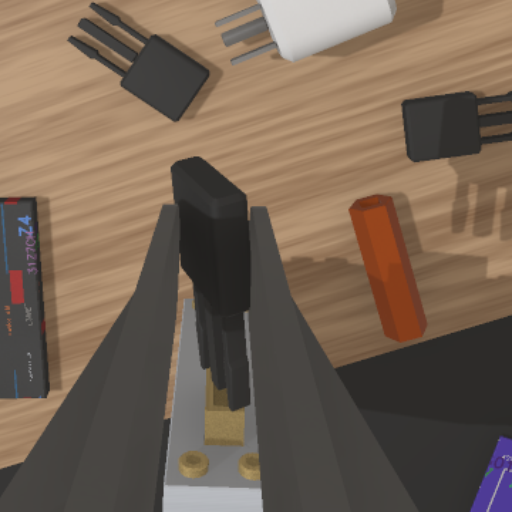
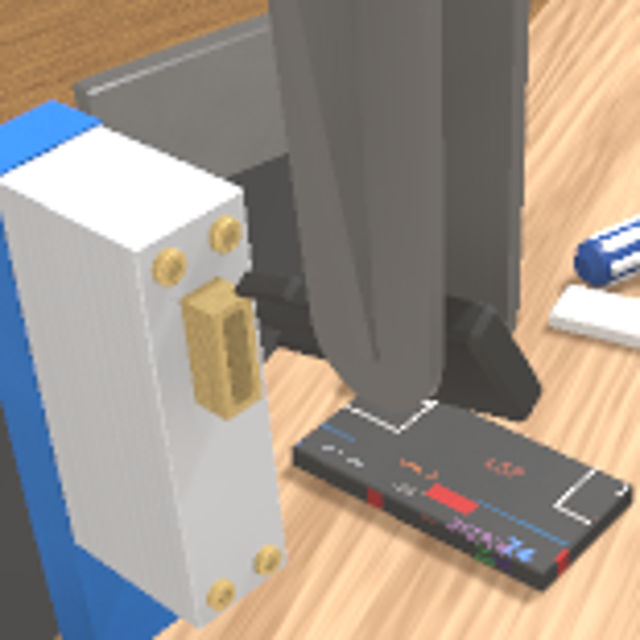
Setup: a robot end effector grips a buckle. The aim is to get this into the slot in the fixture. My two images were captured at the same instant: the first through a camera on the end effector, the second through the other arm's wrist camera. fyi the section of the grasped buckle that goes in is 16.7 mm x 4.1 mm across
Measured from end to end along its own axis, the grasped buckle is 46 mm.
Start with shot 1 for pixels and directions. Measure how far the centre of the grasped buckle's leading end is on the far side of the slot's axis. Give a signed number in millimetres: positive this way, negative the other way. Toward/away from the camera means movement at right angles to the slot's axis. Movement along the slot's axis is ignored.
-12.4

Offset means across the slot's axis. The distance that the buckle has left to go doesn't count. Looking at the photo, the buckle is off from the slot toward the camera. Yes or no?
Yes

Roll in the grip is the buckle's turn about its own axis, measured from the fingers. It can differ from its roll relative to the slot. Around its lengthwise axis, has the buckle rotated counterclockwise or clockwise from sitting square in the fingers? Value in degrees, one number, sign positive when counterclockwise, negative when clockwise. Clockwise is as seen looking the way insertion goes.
25

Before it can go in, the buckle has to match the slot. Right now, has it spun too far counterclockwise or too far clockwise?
counterclockwise

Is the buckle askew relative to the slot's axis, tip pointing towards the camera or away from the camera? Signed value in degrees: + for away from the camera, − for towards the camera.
10

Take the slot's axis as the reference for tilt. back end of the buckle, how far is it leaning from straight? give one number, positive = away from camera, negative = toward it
-10°
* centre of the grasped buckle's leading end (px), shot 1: (224, 384)
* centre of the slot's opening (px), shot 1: (224, 383)
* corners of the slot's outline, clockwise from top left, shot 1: (213, 361), (234, 362), (236, 406), (213, 406)
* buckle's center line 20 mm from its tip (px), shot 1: (217, 297)
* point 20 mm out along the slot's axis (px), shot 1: (226, 296)
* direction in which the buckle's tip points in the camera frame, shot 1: [0.08, 0.95, 0.30]
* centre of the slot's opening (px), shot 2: (238, 358)
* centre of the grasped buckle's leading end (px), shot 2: (263, 309)
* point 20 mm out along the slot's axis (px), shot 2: (329, 407)
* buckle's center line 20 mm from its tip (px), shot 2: (365, 332)
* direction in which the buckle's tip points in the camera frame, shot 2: [-0.76, -0.21, 0.62]
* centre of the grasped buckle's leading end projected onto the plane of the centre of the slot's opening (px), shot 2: (231, 293)
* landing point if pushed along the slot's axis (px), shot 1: (223, 417)

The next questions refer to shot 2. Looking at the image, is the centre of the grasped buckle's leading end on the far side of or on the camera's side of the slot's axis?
camera's side

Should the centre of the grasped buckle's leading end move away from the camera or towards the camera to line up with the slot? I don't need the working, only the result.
away
